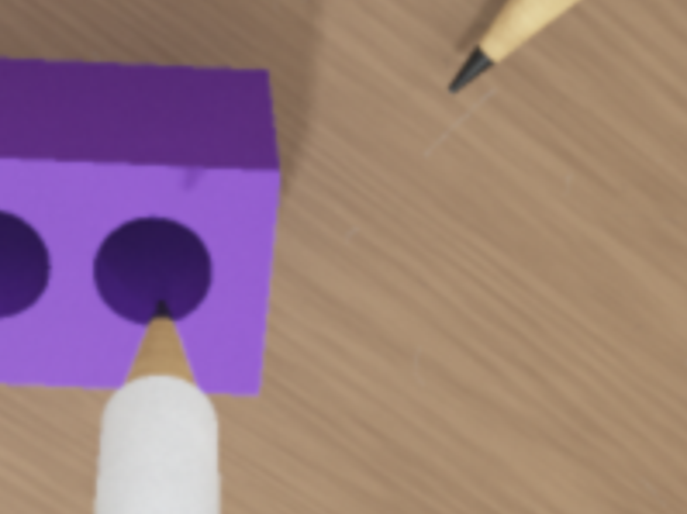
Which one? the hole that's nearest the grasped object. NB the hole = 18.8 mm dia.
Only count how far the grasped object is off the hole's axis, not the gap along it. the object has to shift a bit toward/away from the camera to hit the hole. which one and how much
away, 3.5 mm
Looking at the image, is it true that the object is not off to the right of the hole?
No
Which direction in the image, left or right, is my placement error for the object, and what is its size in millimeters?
Right, 1.6 mm
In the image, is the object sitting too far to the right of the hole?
Yes
